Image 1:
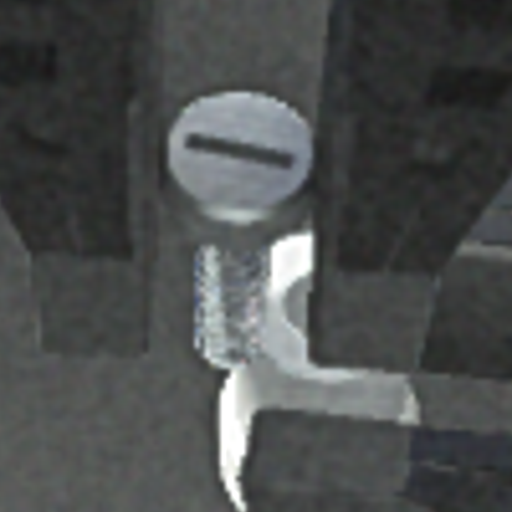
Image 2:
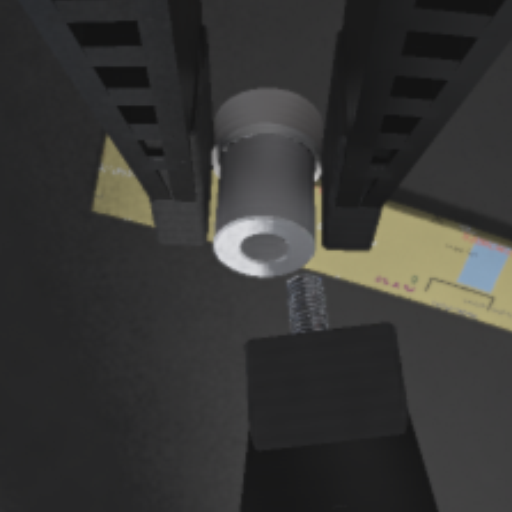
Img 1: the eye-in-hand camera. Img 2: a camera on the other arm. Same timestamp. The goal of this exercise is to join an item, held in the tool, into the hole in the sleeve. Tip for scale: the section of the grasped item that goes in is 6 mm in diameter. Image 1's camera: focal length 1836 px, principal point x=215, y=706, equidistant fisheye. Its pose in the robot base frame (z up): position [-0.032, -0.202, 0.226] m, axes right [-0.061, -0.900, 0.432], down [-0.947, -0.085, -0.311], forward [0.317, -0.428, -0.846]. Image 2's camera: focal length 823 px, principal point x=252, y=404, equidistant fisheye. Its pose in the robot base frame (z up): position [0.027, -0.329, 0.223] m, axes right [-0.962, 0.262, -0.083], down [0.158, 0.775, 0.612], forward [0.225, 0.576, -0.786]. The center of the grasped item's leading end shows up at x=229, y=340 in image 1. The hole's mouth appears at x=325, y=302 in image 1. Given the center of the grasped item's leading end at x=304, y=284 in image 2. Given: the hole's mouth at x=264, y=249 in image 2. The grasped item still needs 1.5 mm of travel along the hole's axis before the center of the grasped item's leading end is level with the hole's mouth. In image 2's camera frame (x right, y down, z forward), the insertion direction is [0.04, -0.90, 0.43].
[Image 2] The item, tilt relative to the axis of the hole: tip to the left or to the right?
Left
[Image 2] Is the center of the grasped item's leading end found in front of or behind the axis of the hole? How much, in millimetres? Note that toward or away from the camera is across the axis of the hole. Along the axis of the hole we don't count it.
7 mm behind
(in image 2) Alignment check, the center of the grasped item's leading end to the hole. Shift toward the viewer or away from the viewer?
Toward
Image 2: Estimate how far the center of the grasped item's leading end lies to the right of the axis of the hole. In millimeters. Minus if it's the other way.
7
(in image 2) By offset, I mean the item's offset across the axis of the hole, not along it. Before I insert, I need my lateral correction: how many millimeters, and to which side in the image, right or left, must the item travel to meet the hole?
7 mm, left
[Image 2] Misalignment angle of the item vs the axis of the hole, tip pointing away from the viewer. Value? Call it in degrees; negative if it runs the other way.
3
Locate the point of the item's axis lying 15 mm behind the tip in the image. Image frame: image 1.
x=234, y=245
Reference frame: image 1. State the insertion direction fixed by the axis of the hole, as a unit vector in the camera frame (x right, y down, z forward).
[0.02, 0.39, 0.92]
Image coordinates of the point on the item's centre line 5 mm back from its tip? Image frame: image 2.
x=307, y=309
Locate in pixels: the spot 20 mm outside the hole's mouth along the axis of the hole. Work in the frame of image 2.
x=260, y=362
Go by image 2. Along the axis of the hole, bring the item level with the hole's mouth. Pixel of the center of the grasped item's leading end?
x=304, y=276
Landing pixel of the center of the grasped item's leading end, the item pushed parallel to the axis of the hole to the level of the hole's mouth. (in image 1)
x=229, y=350
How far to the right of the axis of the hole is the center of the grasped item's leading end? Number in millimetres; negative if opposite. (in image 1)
-8
